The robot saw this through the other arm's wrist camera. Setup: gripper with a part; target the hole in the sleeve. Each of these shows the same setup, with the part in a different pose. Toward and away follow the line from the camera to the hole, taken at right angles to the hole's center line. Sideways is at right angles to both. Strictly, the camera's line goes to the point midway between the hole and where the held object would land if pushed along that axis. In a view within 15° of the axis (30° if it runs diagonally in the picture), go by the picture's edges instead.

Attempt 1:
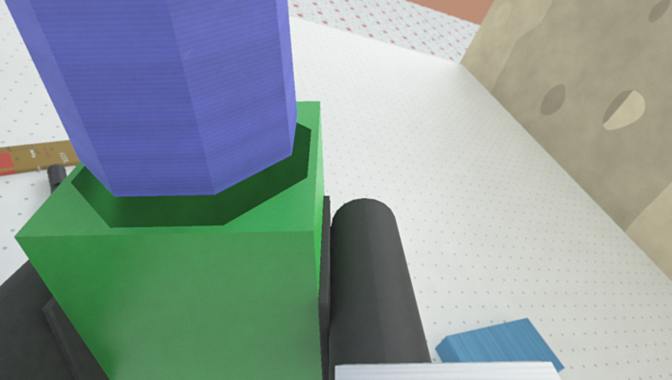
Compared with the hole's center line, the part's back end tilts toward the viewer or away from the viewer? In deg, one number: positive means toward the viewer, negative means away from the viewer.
0
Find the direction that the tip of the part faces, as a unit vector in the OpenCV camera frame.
[0.02, 0.80, 0.60]

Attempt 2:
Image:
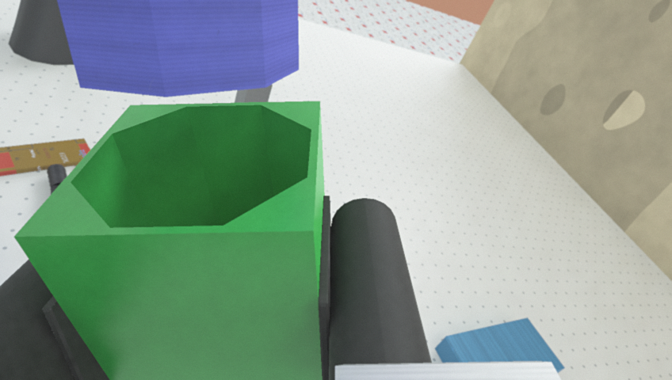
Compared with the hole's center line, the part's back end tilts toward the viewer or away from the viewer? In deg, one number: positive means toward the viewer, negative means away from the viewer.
-8
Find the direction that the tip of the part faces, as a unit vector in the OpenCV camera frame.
[-0.02, 0.89, 0.46]

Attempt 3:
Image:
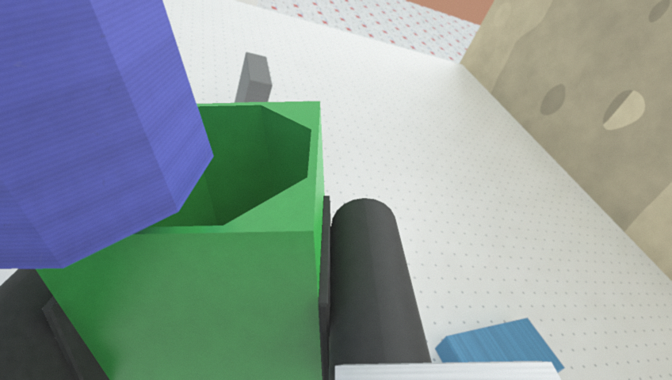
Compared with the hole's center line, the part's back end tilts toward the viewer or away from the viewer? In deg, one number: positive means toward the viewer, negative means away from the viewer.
-4
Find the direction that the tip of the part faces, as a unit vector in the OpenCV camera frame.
[0.11, 0.81, 0.57]

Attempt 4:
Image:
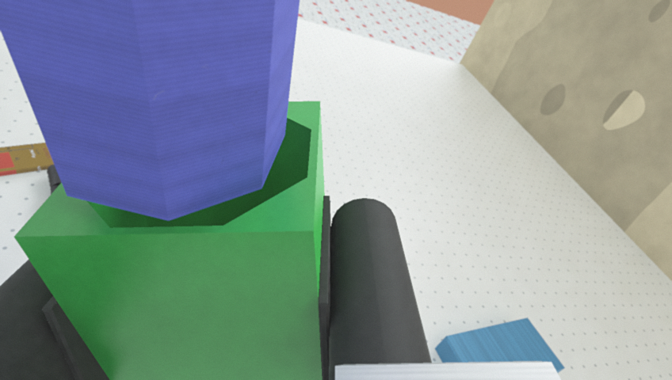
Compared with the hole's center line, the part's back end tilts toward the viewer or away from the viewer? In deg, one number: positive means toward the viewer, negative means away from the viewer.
12
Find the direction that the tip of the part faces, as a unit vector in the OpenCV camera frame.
[-0.17, 0.70, 0.70]

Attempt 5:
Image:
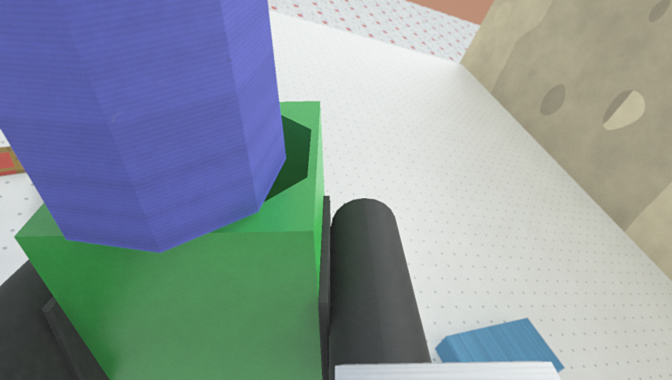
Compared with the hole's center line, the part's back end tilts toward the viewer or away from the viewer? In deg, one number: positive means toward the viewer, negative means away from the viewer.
1
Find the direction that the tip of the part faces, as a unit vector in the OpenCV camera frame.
[0.02, 0.79, 0.62]

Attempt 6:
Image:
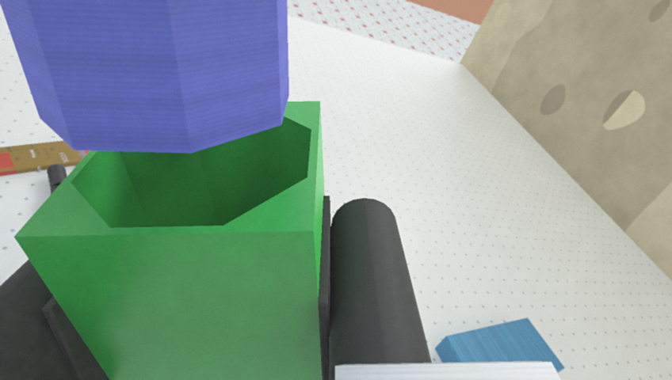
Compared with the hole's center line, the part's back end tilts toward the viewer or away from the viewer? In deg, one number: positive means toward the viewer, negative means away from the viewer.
-5
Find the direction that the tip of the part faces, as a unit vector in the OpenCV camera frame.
[-0.03, 0.86, 0.51]

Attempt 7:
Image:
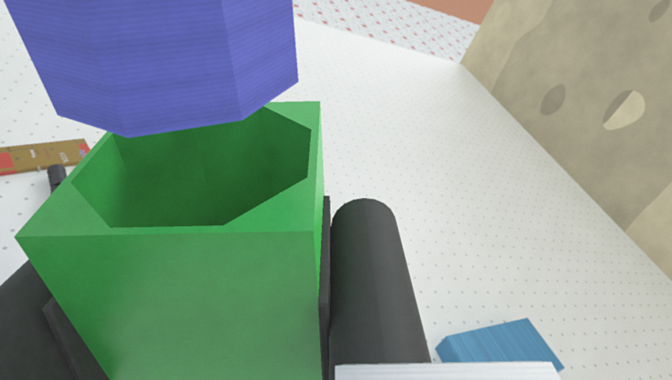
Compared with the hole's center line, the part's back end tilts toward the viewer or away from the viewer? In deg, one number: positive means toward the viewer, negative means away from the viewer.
0
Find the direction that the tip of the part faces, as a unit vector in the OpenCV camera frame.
[0.02, 0.80, 0.60]

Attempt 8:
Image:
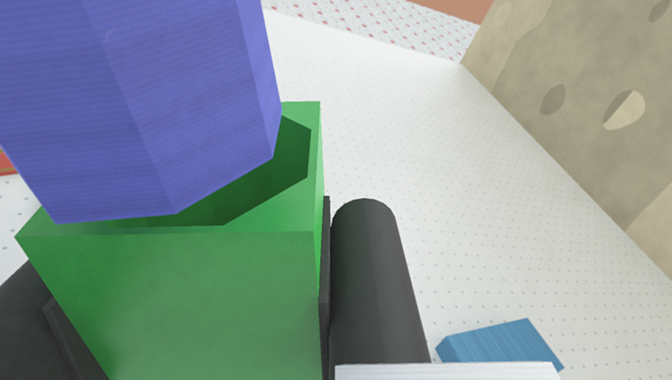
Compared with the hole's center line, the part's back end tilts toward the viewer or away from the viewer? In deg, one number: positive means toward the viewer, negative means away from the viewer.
-2
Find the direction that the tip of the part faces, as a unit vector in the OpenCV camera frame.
[0.10, 0.79, 0.60]
